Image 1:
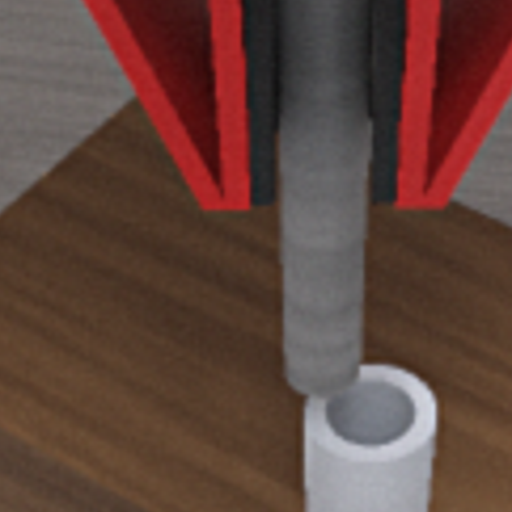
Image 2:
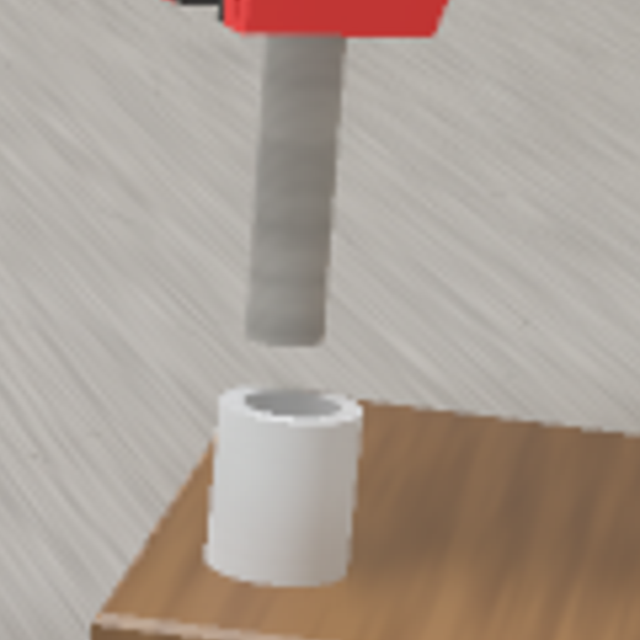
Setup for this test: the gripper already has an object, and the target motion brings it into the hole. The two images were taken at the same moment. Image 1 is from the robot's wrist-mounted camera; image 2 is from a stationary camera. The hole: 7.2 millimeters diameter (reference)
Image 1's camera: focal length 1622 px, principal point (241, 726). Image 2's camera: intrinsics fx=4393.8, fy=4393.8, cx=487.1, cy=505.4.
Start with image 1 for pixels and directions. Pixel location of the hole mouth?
(370, 412)
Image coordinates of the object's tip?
(322, 369)
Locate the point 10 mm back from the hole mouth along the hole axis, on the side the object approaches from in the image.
(374, 320)
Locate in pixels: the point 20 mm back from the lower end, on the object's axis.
(323, 165)
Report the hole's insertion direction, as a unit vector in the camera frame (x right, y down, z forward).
[0.04, 0.52, 0.85]
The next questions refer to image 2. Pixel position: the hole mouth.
(291, 404)
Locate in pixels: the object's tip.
(283, 337)
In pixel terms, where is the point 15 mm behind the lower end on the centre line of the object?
(298, 136)
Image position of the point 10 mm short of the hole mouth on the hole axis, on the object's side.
(304, 270)
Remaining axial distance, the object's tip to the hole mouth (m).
0.004 m
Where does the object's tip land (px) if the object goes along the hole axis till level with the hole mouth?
(278, 390)
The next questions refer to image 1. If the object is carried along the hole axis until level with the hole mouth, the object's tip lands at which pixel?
(322, 404)
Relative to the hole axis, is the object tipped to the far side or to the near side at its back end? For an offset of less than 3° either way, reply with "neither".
neither
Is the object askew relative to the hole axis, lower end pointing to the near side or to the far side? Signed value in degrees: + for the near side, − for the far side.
-1
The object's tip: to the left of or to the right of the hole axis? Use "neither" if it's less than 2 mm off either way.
left
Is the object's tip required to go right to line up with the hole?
yes
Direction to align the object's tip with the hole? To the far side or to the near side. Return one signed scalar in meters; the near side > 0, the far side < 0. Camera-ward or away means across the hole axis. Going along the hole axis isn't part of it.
0.001
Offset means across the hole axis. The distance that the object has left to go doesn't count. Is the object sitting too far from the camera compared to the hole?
Yes
